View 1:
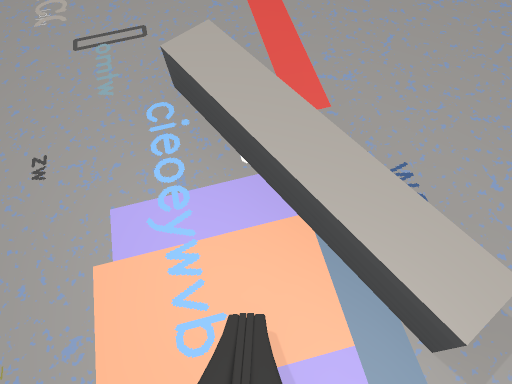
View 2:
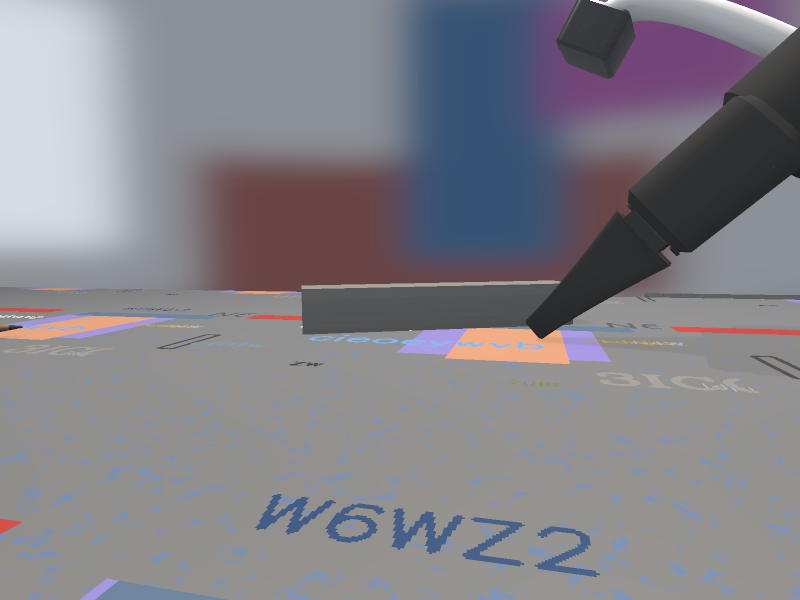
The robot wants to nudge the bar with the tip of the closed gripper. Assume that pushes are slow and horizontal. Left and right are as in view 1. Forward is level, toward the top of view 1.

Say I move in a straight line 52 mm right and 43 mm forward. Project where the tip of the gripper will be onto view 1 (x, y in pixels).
(379, 213)

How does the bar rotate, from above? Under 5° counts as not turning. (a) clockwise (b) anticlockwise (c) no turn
b
